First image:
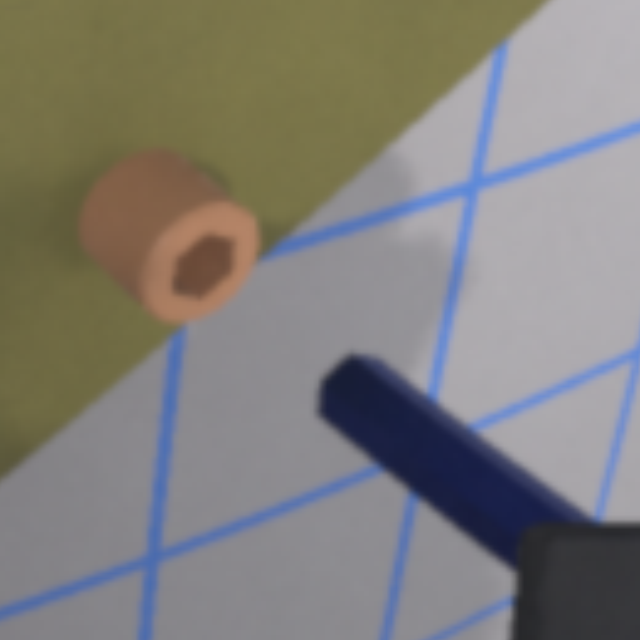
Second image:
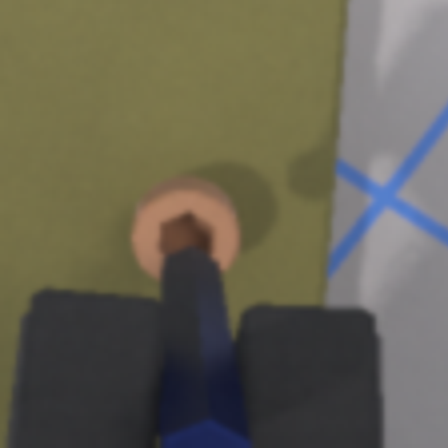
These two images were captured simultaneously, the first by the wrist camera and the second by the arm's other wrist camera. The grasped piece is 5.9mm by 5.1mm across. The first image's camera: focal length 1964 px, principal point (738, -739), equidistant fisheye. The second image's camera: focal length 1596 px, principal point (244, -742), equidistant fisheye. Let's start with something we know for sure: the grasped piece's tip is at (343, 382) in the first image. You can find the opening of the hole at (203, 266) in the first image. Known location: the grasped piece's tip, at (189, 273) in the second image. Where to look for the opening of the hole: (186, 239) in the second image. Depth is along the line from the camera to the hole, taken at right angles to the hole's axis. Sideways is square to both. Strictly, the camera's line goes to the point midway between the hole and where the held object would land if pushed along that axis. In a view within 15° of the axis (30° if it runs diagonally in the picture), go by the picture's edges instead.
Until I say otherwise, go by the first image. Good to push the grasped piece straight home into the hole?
Yes. It's lined up and straight, so push it straight in.
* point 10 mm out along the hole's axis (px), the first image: (292, 342)
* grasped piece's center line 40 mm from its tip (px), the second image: (201, 408)
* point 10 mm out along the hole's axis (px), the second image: (188, 261)
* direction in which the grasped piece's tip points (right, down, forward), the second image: [-0.05, 0.39, 0.92]
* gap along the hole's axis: 0.0152 m
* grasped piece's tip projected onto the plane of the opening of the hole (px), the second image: (186, 238)
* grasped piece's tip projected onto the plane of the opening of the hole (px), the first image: (204, 265)
